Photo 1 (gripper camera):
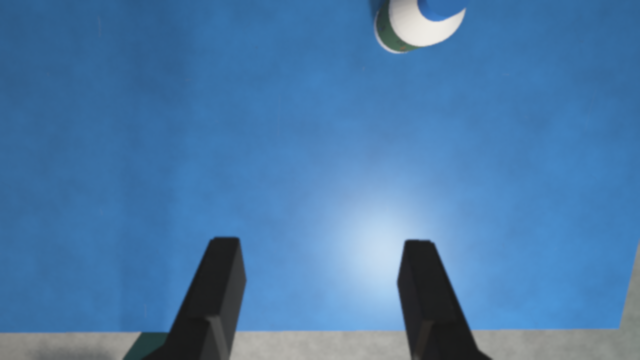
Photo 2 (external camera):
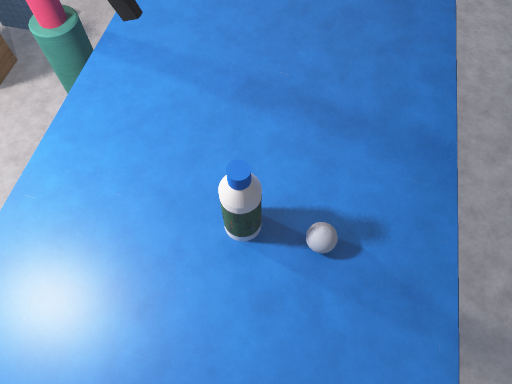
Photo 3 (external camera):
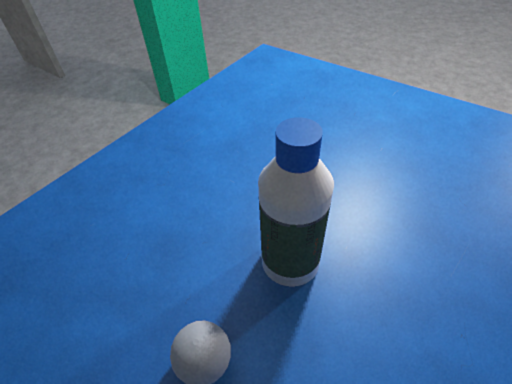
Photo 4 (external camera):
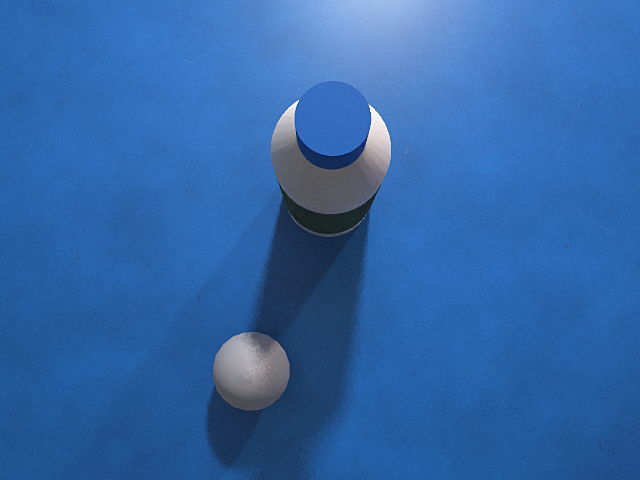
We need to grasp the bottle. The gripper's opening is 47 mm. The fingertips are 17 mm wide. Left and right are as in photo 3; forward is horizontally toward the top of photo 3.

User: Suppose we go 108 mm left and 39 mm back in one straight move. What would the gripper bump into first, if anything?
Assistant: Nothing
